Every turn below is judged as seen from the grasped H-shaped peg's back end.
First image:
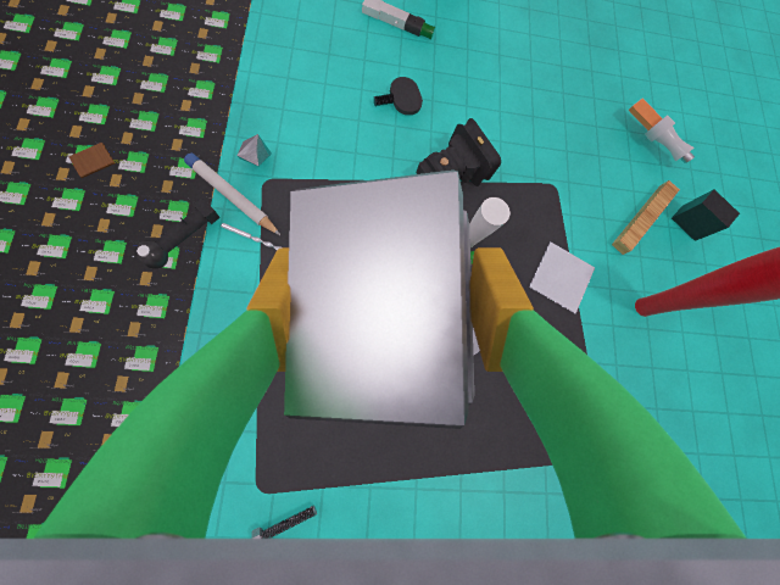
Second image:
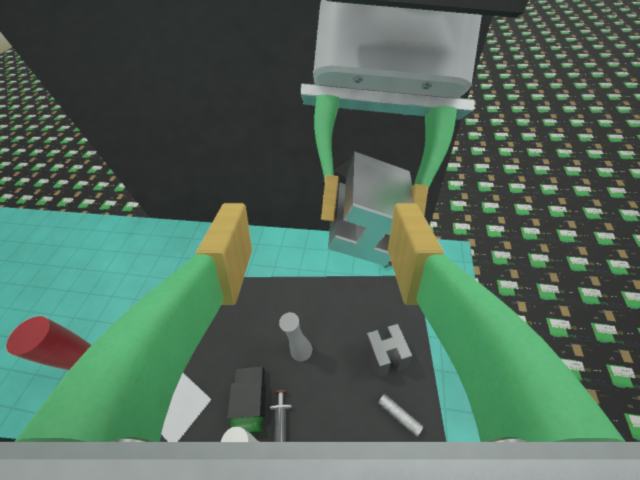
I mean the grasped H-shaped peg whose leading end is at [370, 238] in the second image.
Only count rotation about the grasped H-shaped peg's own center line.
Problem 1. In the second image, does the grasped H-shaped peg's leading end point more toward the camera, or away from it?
toward

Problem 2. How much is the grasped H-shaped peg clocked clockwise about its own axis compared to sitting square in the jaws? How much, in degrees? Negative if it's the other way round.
-16
